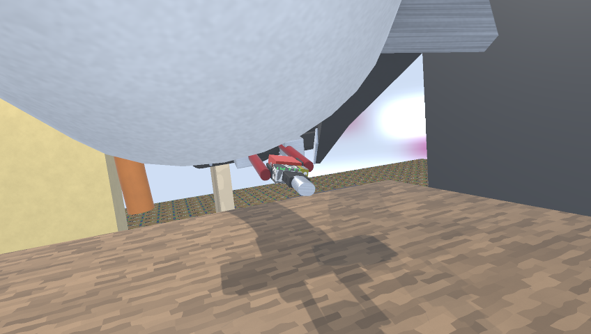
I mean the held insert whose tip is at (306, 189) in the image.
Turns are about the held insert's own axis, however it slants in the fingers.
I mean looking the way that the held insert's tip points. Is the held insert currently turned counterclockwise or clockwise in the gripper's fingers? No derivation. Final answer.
Counterclockwise

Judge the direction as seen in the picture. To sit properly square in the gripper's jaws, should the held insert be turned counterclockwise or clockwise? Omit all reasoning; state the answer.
Counterclockwise

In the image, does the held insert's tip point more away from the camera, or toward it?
Toward

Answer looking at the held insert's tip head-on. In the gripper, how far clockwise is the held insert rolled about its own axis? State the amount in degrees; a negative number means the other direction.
+15

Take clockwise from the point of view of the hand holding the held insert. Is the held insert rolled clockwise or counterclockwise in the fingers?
Counterclockwise
